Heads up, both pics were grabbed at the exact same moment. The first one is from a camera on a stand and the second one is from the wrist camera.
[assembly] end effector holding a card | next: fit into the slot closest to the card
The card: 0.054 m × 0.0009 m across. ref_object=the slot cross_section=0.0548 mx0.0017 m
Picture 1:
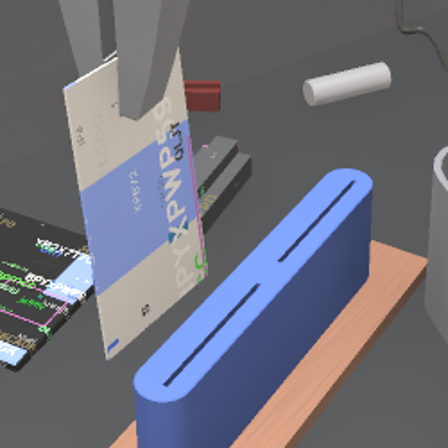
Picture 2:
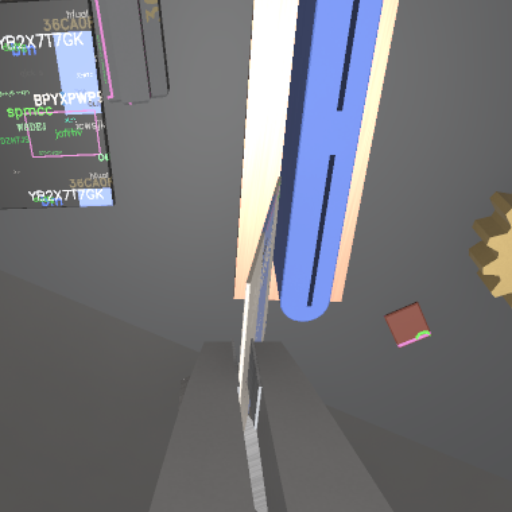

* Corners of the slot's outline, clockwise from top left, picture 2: (329, 156), (335, 156), (311, 305), (306, 305)
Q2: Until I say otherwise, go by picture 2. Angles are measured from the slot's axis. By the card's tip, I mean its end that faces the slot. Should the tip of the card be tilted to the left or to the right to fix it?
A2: The tip should be tilted to the left.
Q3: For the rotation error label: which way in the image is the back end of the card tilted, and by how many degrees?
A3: Left, 7°
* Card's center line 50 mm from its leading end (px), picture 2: (256, 323)
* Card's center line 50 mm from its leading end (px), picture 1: (138, 167)
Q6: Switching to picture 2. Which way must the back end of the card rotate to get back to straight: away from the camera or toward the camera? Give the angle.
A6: Away from the camera, 8°
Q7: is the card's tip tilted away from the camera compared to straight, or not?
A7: yes
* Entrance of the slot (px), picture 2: (319, 236)
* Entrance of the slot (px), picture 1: (214, 332)
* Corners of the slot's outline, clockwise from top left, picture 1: (256, 283), (260, 285), (168, 385), (163, 383)
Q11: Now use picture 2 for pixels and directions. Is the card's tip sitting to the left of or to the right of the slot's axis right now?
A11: Left
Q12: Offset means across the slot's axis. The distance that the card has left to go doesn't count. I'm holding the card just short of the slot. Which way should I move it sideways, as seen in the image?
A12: Right.
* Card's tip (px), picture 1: (159, 315)
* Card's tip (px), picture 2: (271, 256)
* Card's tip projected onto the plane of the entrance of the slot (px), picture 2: (270, 251)
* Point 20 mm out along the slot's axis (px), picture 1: (212, 280)
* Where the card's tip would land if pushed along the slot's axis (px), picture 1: (160, 325)
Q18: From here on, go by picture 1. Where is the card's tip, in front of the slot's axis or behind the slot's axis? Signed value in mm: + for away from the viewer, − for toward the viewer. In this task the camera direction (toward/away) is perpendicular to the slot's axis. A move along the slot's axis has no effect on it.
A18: 4
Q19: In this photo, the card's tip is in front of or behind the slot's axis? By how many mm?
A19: Behind, 4 mm
